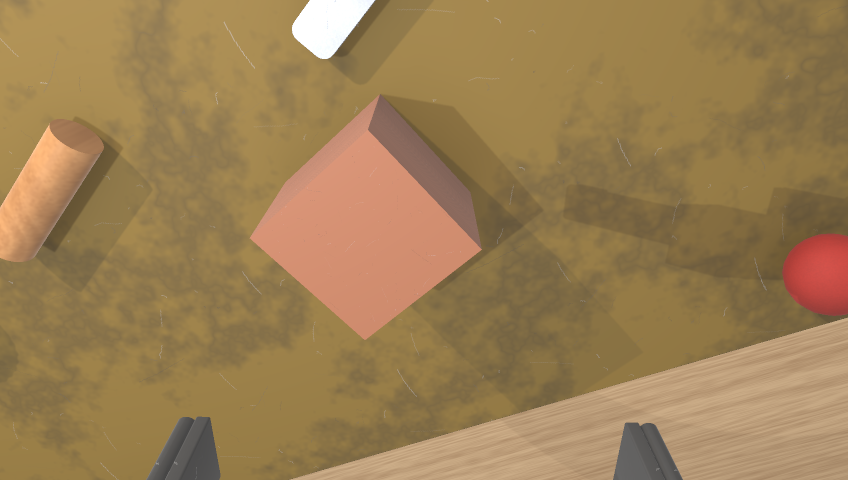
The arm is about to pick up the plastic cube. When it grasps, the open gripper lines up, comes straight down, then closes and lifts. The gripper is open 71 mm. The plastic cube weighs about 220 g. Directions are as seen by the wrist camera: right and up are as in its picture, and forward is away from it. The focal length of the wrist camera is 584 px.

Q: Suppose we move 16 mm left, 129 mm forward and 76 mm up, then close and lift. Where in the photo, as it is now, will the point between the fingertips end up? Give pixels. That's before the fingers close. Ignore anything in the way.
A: [381, 140]

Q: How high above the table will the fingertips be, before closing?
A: 37 mm

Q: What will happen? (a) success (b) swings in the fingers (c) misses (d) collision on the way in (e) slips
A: e

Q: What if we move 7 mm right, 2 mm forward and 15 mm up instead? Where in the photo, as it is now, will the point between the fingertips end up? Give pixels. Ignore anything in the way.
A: [454, 363]

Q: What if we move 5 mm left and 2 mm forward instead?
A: [388, 443]
